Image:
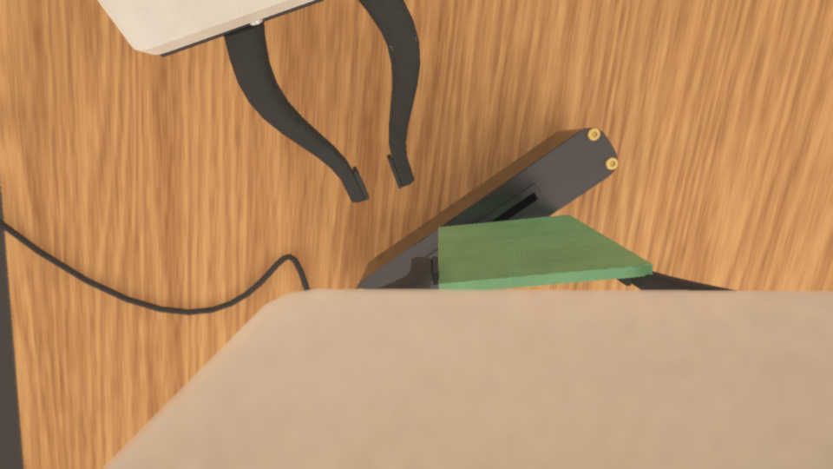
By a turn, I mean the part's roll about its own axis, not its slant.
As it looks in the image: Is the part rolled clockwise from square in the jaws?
no
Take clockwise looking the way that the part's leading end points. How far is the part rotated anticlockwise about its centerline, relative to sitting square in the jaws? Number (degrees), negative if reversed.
6.1
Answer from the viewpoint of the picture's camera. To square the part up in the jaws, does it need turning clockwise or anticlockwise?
clockwise
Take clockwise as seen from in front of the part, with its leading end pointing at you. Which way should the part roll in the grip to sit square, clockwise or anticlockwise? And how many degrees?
anticlockwise, 6.1°
